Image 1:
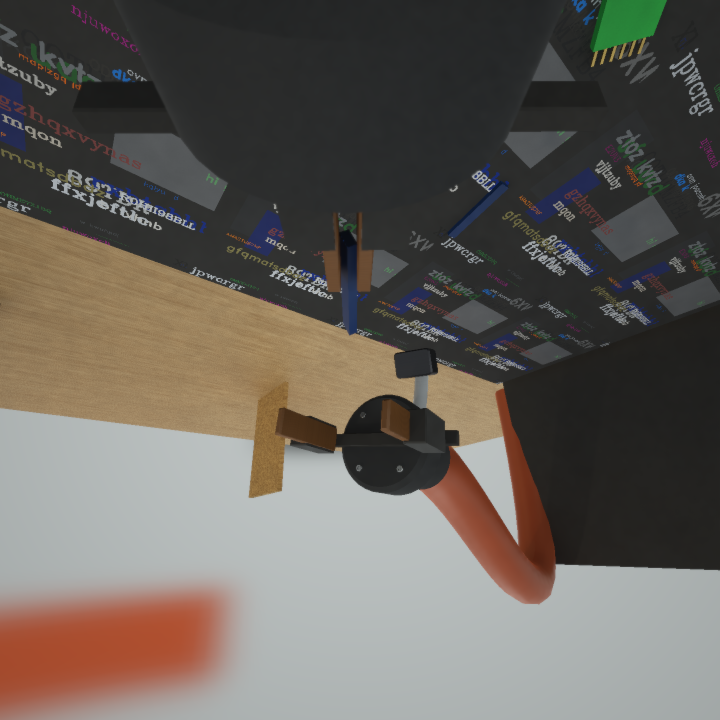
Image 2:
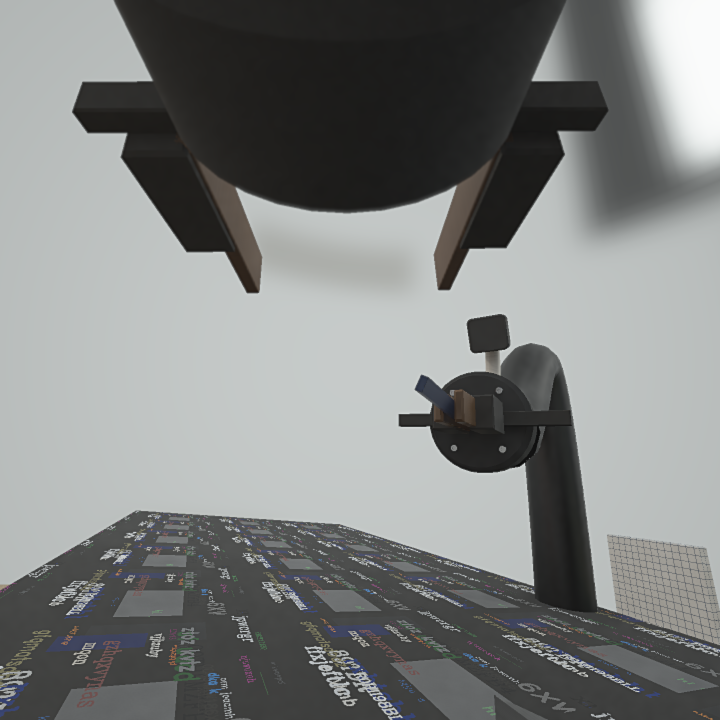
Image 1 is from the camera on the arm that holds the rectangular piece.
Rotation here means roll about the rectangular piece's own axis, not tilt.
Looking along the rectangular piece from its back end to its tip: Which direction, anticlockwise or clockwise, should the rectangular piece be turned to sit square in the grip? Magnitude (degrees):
23 degrees clockwise
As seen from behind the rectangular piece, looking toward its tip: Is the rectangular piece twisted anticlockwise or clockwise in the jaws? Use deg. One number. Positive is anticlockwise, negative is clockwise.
23
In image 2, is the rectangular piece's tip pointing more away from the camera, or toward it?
Toward
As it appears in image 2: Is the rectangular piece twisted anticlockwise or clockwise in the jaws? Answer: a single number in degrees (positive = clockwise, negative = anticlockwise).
23
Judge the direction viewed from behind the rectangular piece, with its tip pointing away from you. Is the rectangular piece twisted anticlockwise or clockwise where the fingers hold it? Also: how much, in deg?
23 degrees anticlockwise
